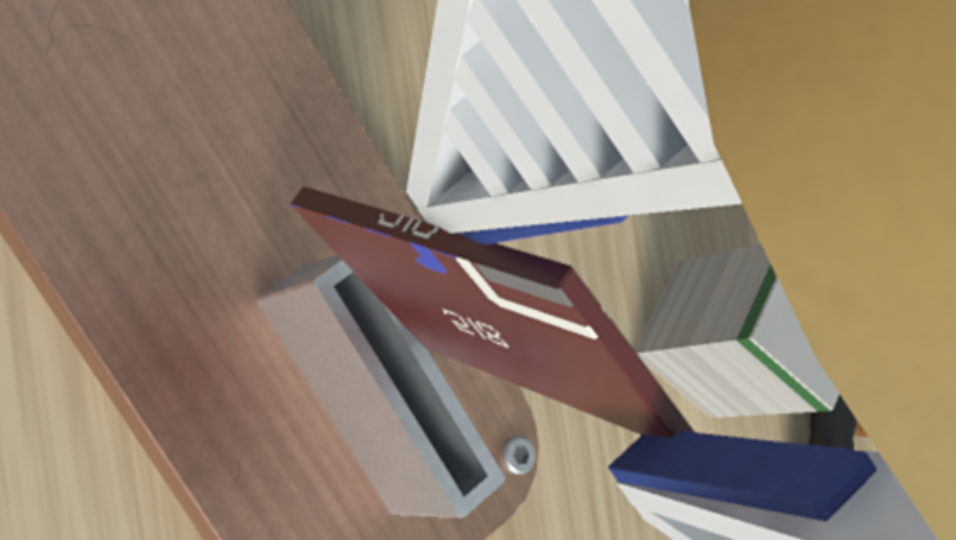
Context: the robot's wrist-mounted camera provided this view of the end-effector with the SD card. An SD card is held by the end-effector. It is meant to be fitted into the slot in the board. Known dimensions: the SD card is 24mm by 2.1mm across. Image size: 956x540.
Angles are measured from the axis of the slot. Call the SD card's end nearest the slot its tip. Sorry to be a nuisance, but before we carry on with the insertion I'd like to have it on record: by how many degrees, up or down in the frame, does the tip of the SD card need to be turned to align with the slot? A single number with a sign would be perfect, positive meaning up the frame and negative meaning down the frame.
-23°
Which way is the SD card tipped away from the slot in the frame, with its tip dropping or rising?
rising
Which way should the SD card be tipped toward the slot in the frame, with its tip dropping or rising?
dropping
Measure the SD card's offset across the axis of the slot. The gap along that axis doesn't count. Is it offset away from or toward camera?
Toward
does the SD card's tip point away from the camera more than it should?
no
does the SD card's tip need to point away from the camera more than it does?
yes
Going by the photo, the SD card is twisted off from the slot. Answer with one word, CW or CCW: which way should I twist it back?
CW
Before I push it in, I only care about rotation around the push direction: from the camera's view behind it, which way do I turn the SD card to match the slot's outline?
Clockwise
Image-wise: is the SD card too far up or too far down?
Too far up
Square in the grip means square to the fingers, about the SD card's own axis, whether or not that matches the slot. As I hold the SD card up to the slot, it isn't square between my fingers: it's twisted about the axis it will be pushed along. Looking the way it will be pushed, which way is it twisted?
Counterclockwise
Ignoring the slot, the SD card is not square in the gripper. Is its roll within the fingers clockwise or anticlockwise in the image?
Anticlockwise
